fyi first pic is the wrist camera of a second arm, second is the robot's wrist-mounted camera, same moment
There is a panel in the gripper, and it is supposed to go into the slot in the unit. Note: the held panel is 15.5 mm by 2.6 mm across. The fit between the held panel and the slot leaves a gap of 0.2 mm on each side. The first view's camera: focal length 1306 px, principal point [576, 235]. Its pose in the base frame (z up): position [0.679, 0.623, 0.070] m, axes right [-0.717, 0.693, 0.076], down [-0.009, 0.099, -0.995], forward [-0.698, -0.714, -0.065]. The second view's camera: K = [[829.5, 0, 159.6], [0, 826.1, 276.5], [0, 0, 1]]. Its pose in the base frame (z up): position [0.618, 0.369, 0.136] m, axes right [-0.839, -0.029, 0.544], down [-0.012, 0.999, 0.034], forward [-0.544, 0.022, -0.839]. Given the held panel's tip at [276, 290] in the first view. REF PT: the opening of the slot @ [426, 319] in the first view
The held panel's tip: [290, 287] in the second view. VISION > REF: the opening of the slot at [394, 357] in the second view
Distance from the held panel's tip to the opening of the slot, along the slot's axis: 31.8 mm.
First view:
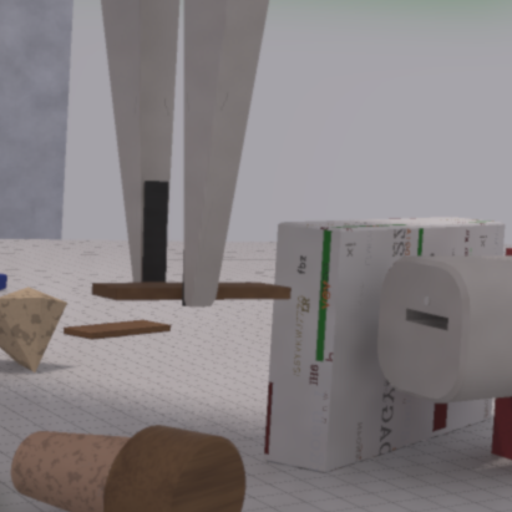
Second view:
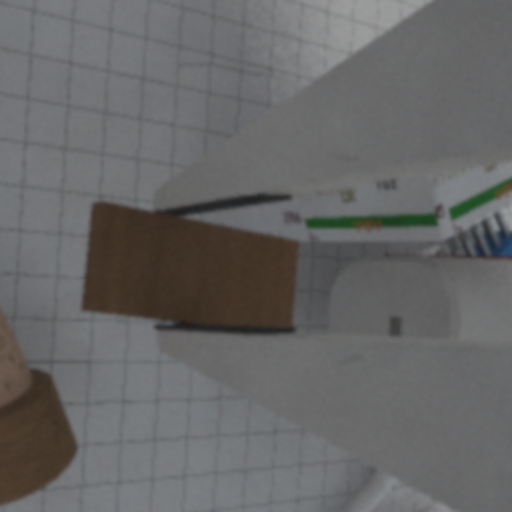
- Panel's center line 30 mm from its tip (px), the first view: [140, 291]
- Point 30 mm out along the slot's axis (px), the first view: [315, 324]
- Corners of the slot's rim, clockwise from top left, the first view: [406, 308], [448, 317], [447, 330], [405, 320]
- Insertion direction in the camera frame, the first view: [0.72, 0.01, 0.70]
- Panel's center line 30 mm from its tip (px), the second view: [136, 263]
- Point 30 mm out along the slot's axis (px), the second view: [274, 365]
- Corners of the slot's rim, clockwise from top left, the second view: [389, 316], [401, 317], [398, 400], [386, 397]
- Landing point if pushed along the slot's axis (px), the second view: [420, 288]
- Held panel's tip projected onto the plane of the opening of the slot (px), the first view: [393, 287]

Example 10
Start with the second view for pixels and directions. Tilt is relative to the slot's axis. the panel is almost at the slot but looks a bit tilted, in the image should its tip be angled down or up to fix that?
its tip should be angled up.

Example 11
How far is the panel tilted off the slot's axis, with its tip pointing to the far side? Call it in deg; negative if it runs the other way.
1

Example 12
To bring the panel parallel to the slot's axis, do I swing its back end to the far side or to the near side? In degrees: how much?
Far side, 1 degree

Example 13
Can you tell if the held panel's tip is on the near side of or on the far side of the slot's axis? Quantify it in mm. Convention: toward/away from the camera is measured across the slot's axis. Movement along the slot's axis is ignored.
Near side, 7 mm

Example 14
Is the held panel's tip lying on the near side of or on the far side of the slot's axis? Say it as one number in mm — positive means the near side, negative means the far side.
7

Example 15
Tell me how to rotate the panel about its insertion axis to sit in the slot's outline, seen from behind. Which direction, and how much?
Clockwise, 3 degrees

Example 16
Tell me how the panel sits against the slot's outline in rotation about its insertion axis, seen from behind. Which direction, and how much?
Counterclockwise, 3 degrees

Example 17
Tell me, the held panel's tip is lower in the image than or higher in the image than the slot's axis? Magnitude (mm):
Higher, 13 mm

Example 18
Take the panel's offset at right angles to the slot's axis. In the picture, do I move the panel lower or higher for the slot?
Move it lower in the picture.
